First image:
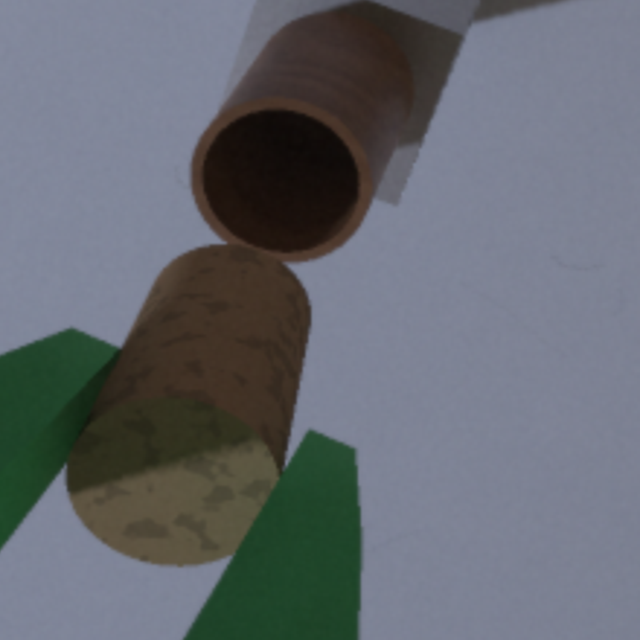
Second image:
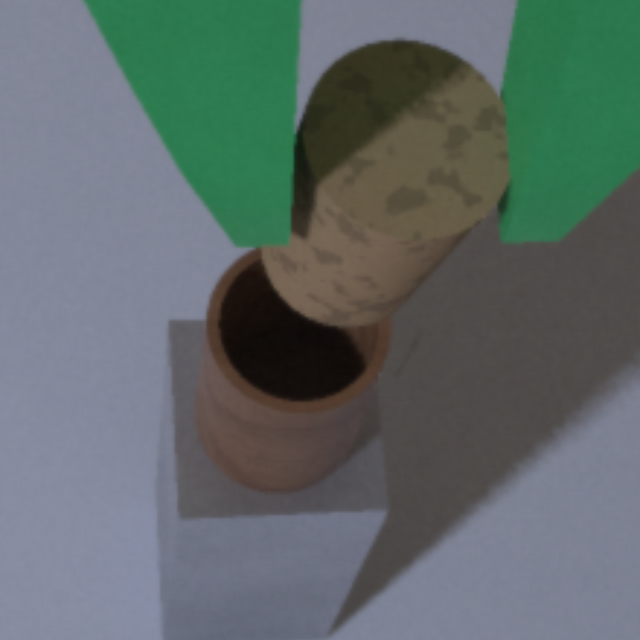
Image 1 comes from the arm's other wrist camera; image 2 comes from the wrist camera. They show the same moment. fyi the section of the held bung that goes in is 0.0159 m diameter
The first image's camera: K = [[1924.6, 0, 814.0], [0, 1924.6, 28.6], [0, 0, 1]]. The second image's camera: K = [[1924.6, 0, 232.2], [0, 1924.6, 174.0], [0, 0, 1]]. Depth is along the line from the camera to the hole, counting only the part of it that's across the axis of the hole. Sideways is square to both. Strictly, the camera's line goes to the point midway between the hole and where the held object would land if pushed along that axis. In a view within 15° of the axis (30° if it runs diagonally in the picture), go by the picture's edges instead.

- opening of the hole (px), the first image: (281, 181)
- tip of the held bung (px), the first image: (230, 313)
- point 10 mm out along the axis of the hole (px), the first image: (259, 220)
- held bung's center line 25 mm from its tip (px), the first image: (175, 476)
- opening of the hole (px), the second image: (298, 324)
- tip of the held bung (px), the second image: (342, 247)
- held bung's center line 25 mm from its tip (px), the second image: (406, 142)
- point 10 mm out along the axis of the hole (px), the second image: (307, 288)
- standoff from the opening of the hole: 25.3 mm
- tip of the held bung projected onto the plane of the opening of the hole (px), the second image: (315, 344)
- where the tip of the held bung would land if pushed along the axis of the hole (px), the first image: (288, 204)
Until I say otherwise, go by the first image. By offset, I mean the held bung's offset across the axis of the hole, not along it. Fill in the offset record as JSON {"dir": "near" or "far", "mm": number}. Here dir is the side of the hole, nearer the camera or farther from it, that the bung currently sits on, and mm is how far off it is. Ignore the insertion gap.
{"dir": "far", "mm": 2.0}
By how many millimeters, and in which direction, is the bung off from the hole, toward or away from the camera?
2.0 mm away from the camera
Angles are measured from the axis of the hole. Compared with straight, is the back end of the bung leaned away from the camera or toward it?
Away from the camera
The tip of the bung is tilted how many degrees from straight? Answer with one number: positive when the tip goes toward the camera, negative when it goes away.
+3°
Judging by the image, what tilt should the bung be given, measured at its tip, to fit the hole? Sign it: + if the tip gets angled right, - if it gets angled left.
6°
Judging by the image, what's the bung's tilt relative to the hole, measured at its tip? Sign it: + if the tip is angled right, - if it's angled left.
-6°
